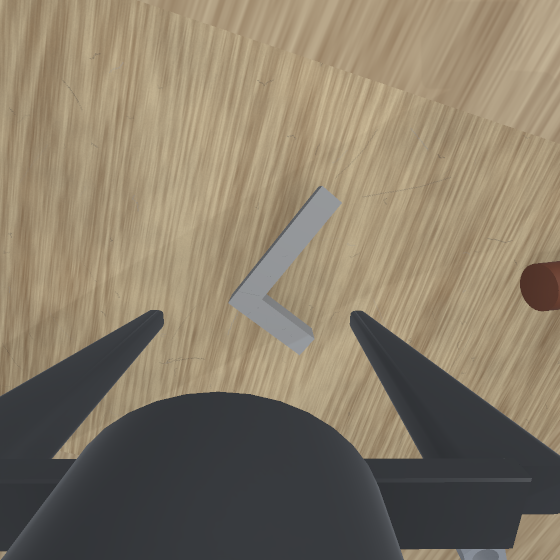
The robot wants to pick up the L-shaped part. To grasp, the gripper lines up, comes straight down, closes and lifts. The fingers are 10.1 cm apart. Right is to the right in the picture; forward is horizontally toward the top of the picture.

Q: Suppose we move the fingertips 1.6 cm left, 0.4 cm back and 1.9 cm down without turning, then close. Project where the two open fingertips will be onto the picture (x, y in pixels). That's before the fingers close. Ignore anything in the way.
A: (147, 312) and (315, 313)

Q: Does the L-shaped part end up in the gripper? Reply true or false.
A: false

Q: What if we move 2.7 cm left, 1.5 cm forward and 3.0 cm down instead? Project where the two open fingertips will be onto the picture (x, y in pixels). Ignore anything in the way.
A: (134, 277) and (297, 278)
